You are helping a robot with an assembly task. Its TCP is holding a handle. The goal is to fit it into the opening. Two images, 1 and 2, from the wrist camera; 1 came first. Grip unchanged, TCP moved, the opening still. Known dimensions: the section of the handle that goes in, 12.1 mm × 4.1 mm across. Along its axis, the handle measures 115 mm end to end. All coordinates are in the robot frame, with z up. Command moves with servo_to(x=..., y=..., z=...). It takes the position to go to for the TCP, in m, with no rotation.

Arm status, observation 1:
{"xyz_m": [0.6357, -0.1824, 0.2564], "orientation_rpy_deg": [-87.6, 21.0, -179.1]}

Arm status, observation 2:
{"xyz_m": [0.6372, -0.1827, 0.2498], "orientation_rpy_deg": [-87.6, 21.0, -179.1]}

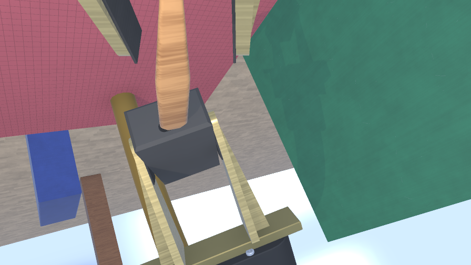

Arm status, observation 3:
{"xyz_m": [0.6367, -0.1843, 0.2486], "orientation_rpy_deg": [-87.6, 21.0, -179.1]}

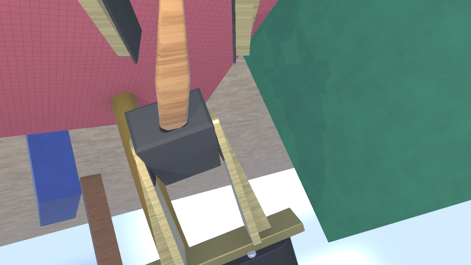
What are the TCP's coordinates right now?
[0.6367, -0.1843, 0.2486]
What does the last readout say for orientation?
[-87.6, 21.0, -179.1]
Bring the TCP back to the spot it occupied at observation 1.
servo_to(x=0.6357, y=-0.1824, z=0.2564)
